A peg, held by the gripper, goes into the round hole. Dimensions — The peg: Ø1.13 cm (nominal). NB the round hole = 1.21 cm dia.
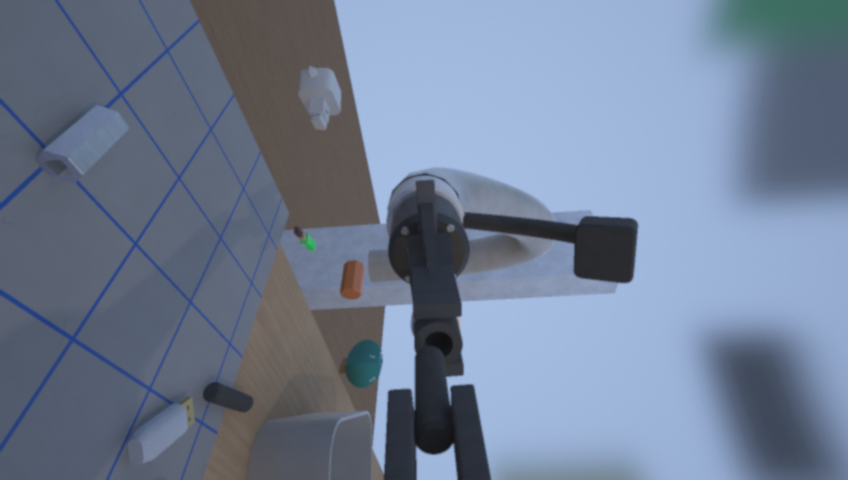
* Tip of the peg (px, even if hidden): [429, 357]
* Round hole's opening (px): [438, 344]
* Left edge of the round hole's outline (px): [423, 346]
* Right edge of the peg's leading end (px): [440, 356]
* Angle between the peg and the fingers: 16°
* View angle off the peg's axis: 31°
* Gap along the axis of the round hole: 8.7 mm
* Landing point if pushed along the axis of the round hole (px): [428, 346]
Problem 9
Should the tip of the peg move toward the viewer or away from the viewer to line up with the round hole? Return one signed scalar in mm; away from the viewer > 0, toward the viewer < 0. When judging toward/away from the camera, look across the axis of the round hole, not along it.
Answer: 0.0
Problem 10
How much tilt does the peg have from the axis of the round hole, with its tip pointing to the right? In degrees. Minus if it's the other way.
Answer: 0
